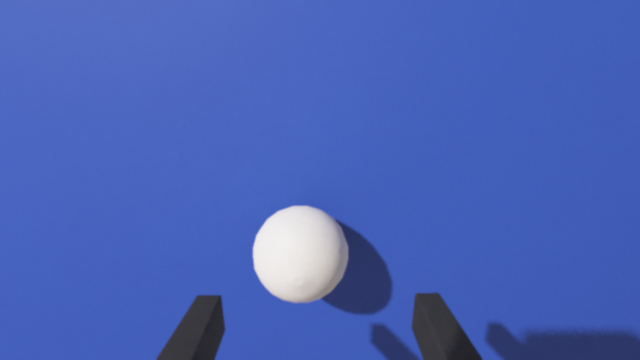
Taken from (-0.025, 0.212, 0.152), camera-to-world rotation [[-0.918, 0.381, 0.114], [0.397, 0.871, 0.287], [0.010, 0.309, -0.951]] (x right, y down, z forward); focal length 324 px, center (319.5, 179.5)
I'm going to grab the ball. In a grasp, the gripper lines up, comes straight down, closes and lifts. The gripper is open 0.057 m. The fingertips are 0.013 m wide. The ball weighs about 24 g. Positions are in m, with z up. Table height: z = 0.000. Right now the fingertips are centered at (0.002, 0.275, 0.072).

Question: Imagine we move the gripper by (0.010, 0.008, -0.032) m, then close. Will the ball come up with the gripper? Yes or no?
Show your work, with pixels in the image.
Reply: Open fingertips: (233, 280) and (373, 278)
Their height above the table: 0.039 m
Way in: clear.
The fingers overlap it by 0.003 m from their tips.
They meet a corner or a slope.
That's too steep for friction to hold.
Answer: No

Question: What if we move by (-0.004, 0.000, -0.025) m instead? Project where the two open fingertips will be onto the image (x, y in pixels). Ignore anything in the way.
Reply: (250, 263) and (403, 262)

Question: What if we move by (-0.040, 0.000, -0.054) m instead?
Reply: (335, 198) and (463, 197)

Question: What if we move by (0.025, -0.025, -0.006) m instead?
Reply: (117, 266) and (303, 264)

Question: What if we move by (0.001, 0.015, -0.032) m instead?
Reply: (260, 286) and (400, 285)

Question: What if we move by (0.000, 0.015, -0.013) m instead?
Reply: (254, 320) and (416, 319)

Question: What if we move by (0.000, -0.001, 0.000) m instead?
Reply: (221, 311) and (411, 309)

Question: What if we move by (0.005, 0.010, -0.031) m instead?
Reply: (244, 282) and (386, 281)
